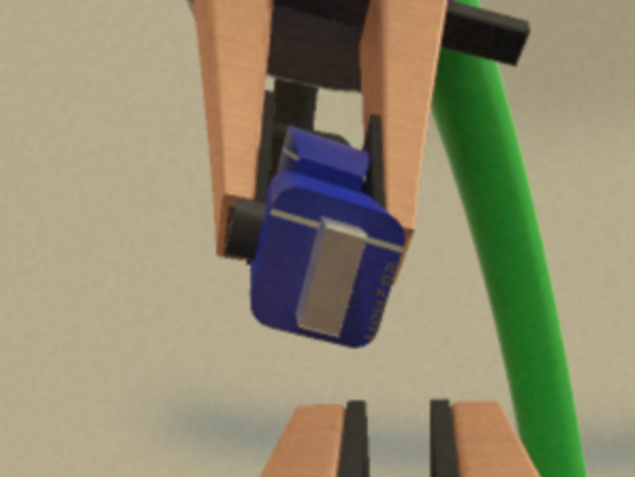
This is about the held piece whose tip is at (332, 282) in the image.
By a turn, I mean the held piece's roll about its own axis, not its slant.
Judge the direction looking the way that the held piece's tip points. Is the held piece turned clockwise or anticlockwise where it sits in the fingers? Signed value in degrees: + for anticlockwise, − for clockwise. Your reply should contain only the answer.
5.8
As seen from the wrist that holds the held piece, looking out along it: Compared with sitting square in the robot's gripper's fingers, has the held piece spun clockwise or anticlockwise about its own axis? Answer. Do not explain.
anticlockwise
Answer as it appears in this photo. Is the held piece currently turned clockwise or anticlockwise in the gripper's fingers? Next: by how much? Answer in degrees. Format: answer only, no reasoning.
clockwise, 5.8 deg
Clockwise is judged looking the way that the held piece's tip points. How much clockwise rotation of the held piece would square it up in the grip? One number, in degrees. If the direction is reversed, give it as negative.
5.8
